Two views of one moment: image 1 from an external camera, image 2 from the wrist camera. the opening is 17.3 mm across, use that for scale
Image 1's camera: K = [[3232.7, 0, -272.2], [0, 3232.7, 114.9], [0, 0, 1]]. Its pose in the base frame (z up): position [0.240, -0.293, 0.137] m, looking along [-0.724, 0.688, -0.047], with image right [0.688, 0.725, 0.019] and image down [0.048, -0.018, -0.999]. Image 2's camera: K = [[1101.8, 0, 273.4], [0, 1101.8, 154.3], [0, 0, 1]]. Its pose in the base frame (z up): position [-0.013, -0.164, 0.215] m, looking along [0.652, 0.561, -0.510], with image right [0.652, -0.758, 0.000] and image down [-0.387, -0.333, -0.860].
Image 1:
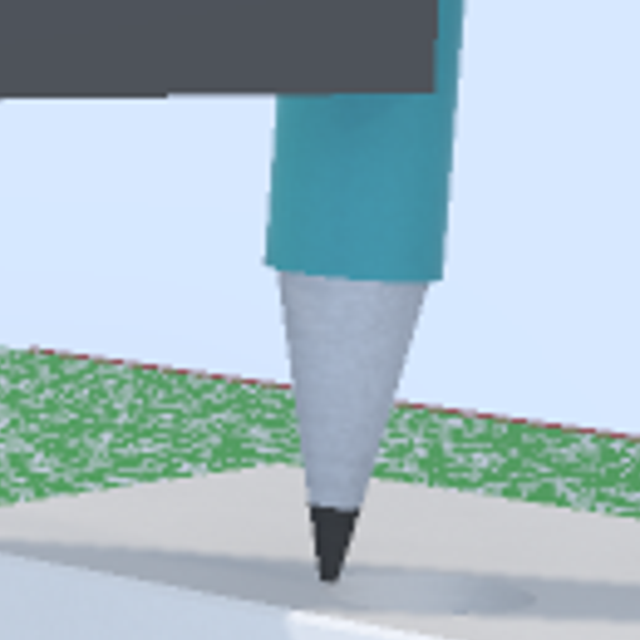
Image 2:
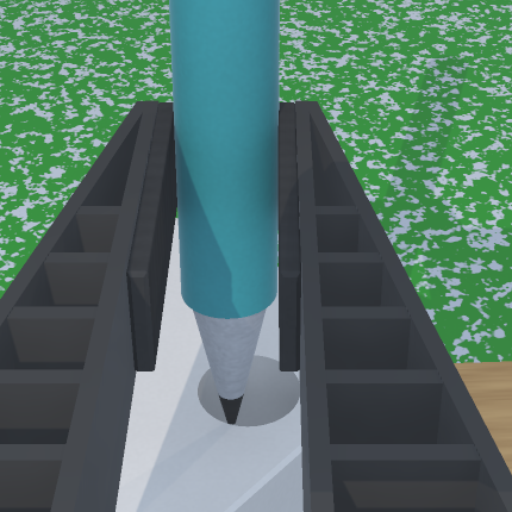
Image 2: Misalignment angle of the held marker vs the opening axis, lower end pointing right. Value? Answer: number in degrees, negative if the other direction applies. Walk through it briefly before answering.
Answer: Lower end at (231, 421)
50 mm back along its center line: (226, 147)
If it were straight, that would be at (224, 155)
The difference has a component of 2.5 px right
At about 7.18 px/mm, that's 2.5 / 7.18 = 0.3 mm
Its upper end leans asin(0.3 / 50) = 0° that way
Answer: 0
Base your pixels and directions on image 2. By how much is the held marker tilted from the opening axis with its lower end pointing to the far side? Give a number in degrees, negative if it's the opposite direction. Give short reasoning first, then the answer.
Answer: If it were straight, the held marker would be seen about 46° from end-on
It's seen about 49° from end-on
Its upper end leans 49 - 46 = 3° to the far side, so its lower end points to the near side
Answer: -3
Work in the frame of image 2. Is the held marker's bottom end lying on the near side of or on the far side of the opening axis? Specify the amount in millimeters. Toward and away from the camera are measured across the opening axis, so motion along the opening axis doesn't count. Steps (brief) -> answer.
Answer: Image 2: lower end at (231, 421), opening at (249, 389)
Image 1: lower end at (328, 580), opening at (427, 592)
Let g be the gap along the axis, d the offset away from image 2's camera, and s the offset to the right in image 2
s ≈ -3.0 mm
In image 2 it looks -5.0 mm out along the axis: 0.74 g + 0.68 d + 0.01 s = -5.0
In image 1 it looks -8.0 mm across the axis (right is positive): 0.99 d + 0.16 s = -8.0
Solving: g = 0.3 mm, d = -7.6 mm
Answer: near side, 7.6 mm
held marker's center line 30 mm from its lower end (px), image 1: (357, 219)
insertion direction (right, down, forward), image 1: [-0.02, 1.00, 0.05]
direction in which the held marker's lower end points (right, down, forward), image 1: [-0.07, 1.00, 0.06]
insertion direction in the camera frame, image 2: [0.00, 0.86, 0.51]
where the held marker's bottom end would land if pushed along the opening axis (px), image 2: (231, 422)
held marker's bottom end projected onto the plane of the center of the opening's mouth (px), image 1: (328, 582)
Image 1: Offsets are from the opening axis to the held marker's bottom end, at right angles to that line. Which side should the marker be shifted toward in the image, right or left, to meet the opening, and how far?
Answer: Right, 7.9 mm
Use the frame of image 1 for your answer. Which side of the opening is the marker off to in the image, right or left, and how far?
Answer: Left, 7.9 mm
